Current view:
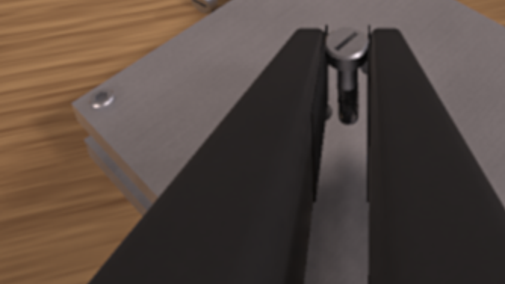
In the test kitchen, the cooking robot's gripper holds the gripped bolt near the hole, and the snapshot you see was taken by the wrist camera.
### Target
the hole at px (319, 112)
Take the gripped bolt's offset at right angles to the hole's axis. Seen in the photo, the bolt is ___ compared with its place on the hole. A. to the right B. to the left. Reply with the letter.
A

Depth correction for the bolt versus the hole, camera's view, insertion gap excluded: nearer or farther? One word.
farther

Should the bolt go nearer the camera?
No

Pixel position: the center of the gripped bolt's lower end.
[348, 117]

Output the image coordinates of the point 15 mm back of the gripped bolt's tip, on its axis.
[347, 71]

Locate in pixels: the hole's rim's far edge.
[319, 101]

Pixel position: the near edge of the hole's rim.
[319, 123]

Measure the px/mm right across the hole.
4.0

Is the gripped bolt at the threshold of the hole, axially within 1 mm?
no
